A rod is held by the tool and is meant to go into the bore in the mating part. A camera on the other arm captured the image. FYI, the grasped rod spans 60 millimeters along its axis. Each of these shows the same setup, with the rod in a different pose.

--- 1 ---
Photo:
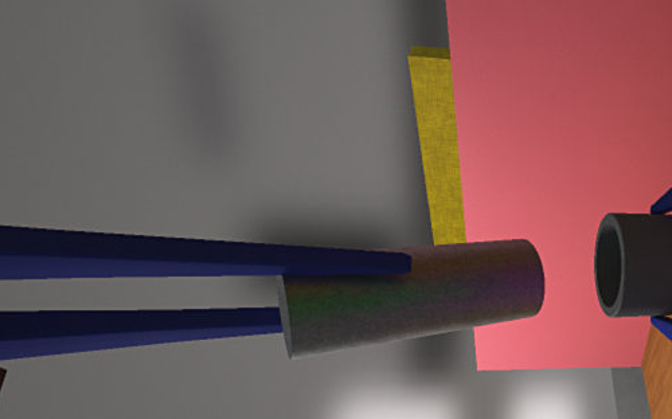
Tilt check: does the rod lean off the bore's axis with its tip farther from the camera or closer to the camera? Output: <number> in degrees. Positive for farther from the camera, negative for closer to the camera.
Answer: 18

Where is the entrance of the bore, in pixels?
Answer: [607, 265]

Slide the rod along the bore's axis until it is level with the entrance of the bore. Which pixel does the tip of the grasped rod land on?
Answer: [604, 277]

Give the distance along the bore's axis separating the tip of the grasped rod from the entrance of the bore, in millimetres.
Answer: 24

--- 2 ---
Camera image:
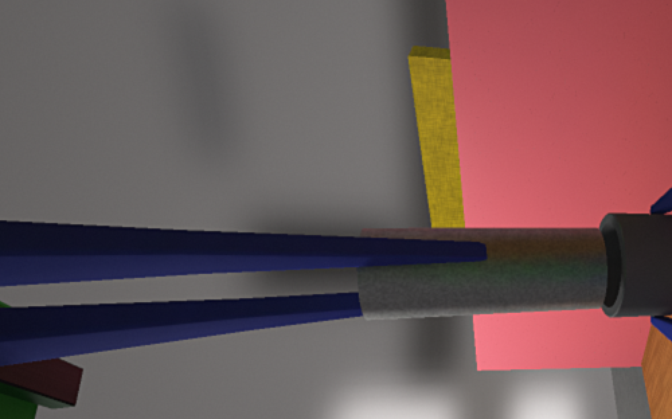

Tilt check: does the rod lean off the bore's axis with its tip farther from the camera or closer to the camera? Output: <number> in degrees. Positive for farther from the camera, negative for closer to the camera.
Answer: -2

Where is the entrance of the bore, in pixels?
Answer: [607, 265]

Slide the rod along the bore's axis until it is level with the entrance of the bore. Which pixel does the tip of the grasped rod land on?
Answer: [614, 268]

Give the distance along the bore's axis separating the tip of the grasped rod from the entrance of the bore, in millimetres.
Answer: 5

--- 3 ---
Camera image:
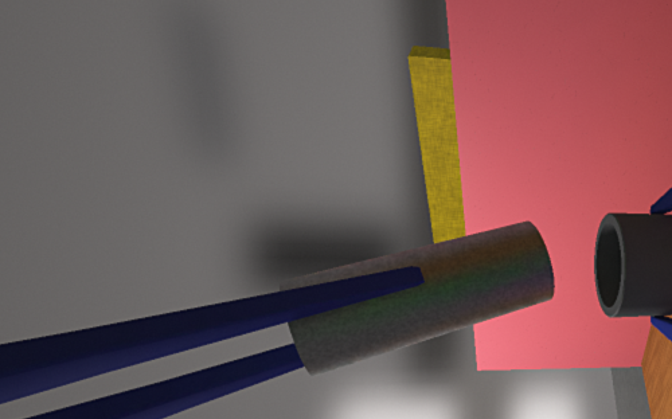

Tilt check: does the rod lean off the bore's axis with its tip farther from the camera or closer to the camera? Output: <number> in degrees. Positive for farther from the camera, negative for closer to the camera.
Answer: 8

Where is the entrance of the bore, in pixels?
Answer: [607, 265]

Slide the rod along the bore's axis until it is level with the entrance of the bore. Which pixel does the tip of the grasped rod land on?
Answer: [610, 260]

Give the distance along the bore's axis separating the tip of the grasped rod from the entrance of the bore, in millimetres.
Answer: 22

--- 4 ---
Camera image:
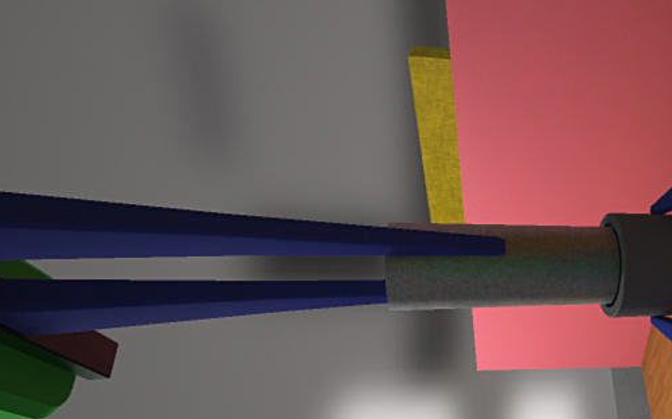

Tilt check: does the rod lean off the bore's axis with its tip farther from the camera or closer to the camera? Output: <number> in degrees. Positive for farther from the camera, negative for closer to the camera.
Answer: 0

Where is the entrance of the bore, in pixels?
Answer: [607, 265]

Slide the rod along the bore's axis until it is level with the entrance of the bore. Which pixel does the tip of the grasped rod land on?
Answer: [607, 265]

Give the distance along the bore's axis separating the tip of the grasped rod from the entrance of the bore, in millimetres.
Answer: 0
